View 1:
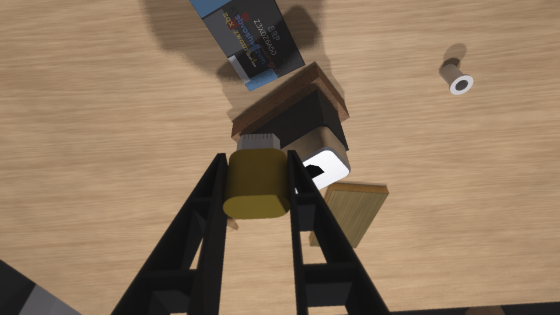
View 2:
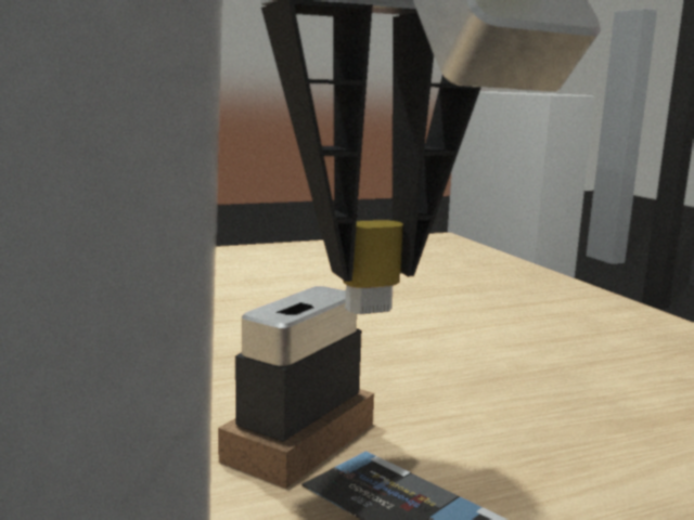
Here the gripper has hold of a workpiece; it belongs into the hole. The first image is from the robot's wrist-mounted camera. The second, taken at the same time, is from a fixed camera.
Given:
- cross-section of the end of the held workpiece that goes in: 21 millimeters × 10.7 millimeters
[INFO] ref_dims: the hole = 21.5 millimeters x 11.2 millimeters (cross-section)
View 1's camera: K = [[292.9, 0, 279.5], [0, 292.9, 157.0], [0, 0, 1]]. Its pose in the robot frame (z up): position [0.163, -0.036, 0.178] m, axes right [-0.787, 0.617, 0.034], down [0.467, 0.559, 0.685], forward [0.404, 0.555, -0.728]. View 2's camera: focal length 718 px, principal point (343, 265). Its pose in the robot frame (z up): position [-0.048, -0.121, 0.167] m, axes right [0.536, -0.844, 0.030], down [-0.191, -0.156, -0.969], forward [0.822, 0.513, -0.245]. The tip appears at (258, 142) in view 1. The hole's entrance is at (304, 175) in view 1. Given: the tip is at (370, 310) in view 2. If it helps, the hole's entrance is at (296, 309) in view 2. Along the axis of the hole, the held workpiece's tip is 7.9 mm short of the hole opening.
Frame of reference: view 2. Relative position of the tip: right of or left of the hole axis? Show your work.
Tip at (370, 310), hole at (296, 309)
Gap along the axis ≈ 7.9 mm
Pushed straight in, it lands at (369, 326)
Its miss has a component of 73.3 px right
Scale that way ≈ 2.09 px/mm
Offset = 73.3 / 2.09 = 35.1 mm
Answer: right
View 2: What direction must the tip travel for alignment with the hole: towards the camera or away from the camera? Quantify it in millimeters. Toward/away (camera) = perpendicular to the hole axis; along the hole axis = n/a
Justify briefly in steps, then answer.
View 2: tip at (370, 310), hole at (296, 309)
View 1: tip at (258, 142), hole at (304, 175)
Let g be the gap along the axis, d the offset away from view 2's camera, and s the offset to the right in view 2
s ≈ 35.0 mm
In view 2 it looks 0.0 mm out along the axis: 0.95 g + 0.3 d - 0.02 s = 0.0
In view 1 it looks -20.4 mm across the axis (right is positive): -0.46 d - 0.89 s = -20.4
Solving: g = 8.1 mm, d = -23.4 mm
Answer: 23.4 mm away
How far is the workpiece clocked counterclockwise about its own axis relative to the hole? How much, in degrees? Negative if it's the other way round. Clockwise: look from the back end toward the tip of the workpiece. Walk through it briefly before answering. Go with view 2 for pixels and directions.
Across its tip, its midline runs from (349, 312) to (391, 308)
Matched to the hole, that would run from (358, 315) to (381, 304)
So it's rolled about 37° clockwise
Answer: -37
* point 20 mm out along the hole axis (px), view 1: (308, 201)
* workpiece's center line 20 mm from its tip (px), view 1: (257, 171)
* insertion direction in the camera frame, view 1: [-0.03, -0.69, 0.73]
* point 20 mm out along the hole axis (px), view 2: (297, 270)
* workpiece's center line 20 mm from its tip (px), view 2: (372, 268)
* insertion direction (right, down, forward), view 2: [-0.03, 0.97, 0.24]
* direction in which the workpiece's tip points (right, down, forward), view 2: [-0.03, 0.97, 0.24]
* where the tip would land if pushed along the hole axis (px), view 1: (259, 132)
